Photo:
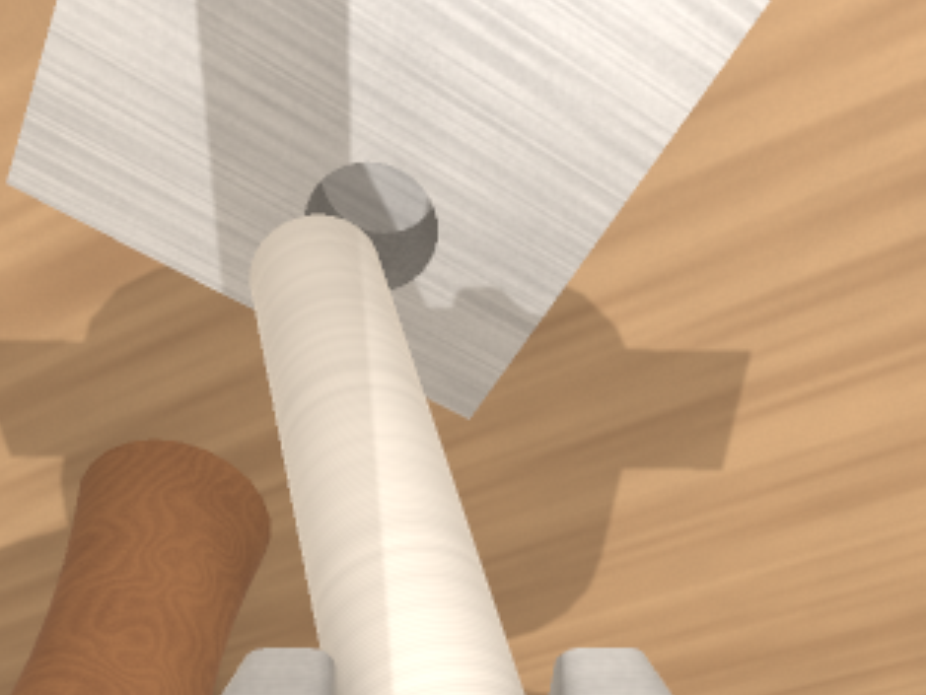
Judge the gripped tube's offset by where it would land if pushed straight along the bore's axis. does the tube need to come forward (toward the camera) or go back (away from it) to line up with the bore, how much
back, 5 mm
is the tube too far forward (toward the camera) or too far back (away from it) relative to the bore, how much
too far forward, 5 mm
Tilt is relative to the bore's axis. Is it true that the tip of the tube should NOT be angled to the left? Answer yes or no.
yes
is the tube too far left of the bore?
yes
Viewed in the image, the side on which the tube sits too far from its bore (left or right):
Left
